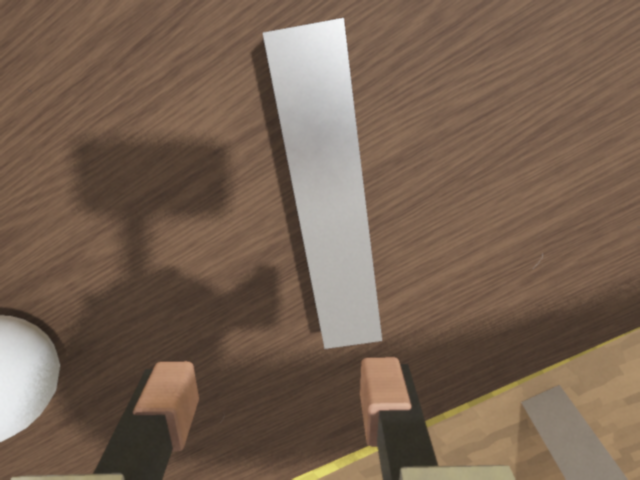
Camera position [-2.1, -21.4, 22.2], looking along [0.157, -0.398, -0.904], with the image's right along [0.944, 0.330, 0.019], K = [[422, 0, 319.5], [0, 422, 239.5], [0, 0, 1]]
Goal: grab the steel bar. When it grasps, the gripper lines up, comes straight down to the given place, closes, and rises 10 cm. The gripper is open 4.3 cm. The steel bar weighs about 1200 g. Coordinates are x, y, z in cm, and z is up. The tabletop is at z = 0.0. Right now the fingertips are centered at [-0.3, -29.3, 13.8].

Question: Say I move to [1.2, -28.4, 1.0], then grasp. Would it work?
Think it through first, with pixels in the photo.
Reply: Open fingertips: [287, 200] and [367, 199]
Their height above the table: 1.0 cm
Way in: clear.
The fingers overlap it by 1.8 cm from their tips.
Width at the pads: 3.4 cm
Once gripped, the pads press on it about 10° from head-on.
Weight: about 1200 g
Center of mass: [331, 202], 0.1 cm horizontally from the middle of where it's gripped
The pads can hold that.
Answer: Yes

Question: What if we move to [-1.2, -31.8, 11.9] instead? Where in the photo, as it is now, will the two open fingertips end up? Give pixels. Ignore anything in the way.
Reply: [164, 388] and [297, 386]

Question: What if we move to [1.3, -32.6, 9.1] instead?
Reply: [247, 364] and [355, 362]

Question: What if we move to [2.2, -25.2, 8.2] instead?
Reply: [330, 198] and [451, 196]

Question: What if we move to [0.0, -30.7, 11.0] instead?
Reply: [216, 353] and [344, 351]

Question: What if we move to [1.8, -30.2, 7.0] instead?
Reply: [280, 291] and [382, 289]

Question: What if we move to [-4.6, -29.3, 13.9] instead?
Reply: [18, 341] and [195, 337]

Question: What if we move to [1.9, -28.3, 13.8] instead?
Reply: [288, 373] and [453, 370]

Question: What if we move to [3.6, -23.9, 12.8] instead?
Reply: [408, 230] and [582, 227]
